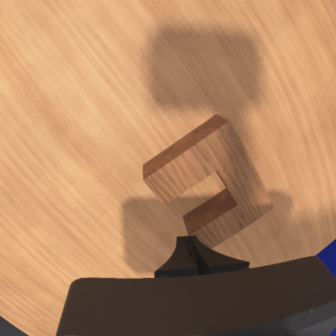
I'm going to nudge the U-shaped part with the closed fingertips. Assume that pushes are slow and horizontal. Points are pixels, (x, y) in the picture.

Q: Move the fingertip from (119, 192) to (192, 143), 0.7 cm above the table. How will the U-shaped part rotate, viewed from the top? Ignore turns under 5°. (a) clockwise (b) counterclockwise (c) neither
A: a
